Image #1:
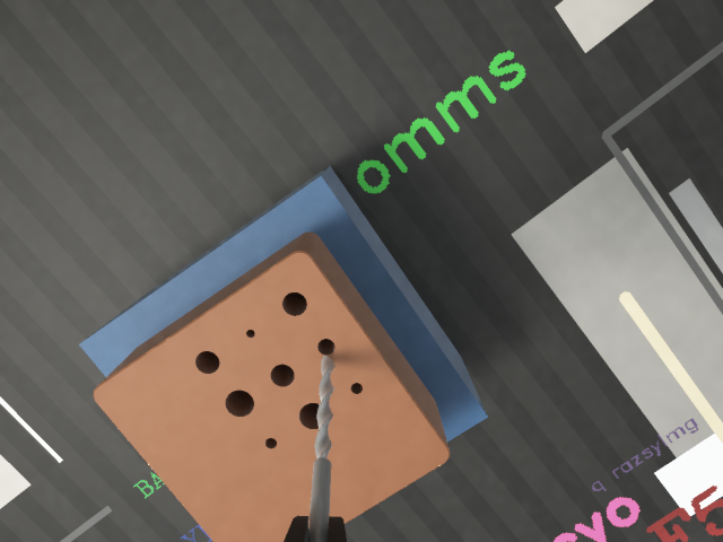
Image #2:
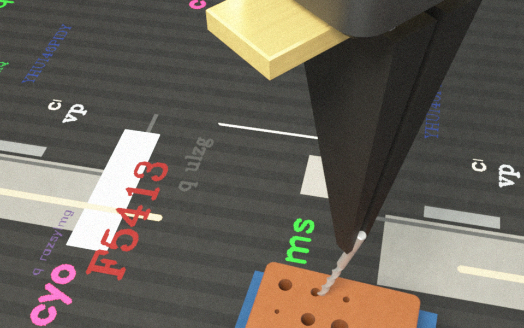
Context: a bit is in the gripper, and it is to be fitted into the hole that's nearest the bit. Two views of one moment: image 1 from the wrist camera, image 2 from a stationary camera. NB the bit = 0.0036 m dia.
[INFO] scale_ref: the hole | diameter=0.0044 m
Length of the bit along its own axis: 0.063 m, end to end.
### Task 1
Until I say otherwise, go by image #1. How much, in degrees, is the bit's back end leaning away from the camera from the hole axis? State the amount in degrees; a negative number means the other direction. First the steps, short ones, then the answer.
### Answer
Leading end at [328, 360]
50 mm back along its center line: [318, 526]
If it were straight, that would be at [314, 465]
The difference has a component of 65.8 px farther from the camera
At about 5.07 px/mm, that's 65.8 / 5.07 = 13.0 mm
Its back end leans asin(13.0 / 50) = 15° that way, so its leading end points closer to the camera
Answer: 15
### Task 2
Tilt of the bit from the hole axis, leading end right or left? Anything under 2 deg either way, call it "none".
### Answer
left
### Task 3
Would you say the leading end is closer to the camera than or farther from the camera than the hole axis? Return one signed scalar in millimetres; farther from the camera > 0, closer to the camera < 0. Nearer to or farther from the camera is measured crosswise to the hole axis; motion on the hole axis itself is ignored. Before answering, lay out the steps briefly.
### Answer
Image #1: leading end at [328, 360], hole at [326, 346]
Image #2: leading end at [321, 293], hole at [315, 292]
Let g be the gap along the axis, d the offset away from image #1's camera, and s the offset to the right in image #1
s ≈ 1.0 mm
In image #1 it looks 3.2 mm out along the axis: 0.34 g + 0.94 d - 0.01 s = 3.2
In image #2 it looks -0.6 mm out along the axis: 0.51 g - 0.69 d + 0.52 s = -0.6
Solving: g = 1.6 mm, d = 2.8 mm
Answer: 2.8
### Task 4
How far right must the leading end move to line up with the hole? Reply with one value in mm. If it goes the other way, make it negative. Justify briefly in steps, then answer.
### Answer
Leading end at [328, 360], hole at [326, 346]
Gap along the axis ≈ 1.6 mm
Pushed straight in, it lands at [328, 357]
Its miss has a component of 3.8 px right
Scale that way ≈ 3.95 px/mm
Offset = 3.8 / 3.95 = 1.0 mm
Answer: -1.0
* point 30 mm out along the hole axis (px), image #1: [318, 396]
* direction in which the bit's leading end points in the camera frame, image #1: [-0.01, -0.47, 0.88]
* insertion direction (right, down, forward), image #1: [0.00, -0.22, 0.98]
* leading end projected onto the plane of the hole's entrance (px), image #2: [320, 295]
